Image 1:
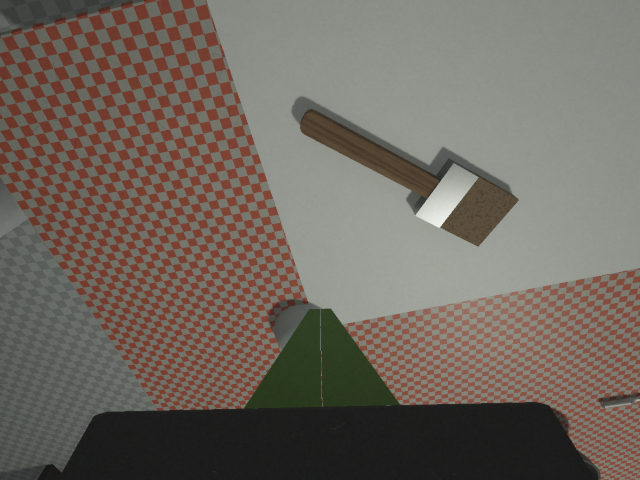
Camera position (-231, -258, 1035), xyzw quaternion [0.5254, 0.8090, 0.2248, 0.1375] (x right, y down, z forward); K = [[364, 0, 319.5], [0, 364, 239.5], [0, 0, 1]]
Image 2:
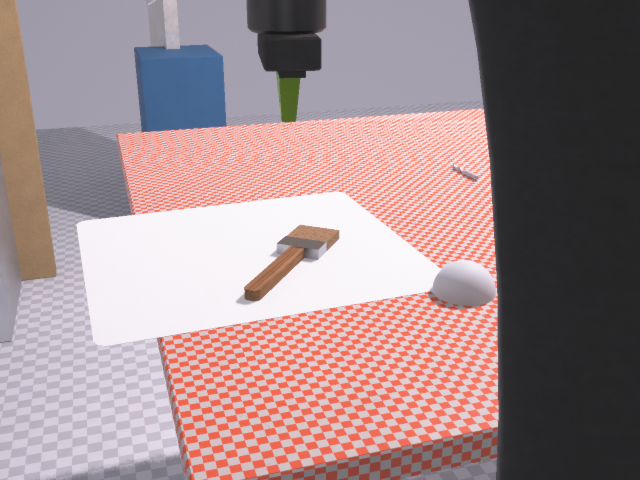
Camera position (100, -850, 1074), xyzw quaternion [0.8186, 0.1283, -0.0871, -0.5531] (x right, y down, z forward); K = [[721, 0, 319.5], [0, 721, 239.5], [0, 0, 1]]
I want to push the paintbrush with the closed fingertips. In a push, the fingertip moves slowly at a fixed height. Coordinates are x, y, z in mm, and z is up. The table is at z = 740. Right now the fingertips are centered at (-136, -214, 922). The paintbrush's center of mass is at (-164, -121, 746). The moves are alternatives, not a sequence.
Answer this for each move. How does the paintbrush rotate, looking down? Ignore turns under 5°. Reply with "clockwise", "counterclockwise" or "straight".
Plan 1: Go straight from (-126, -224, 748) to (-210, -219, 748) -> clockwise
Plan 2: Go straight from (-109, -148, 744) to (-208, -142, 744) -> clockwise
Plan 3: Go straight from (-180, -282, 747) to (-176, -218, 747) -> straight
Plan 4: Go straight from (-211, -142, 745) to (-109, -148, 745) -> counterclockwise
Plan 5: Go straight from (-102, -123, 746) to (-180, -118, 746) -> counterclockwise
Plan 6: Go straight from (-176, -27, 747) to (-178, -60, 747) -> straight
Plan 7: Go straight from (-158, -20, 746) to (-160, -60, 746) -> straight
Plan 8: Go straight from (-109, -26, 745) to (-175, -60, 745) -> counterclockwise
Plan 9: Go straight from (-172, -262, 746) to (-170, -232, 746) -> straight
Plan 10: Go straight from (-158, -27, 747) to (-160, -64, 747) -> straight
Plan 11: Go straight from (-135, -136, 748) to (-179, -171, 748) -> clockwise
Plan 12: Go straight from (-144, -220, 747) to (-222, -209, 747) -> clockwise
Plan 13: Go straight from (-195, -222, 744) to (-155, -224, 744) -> counterclockwise
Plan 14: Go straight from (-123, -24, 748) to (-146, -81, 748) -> straight
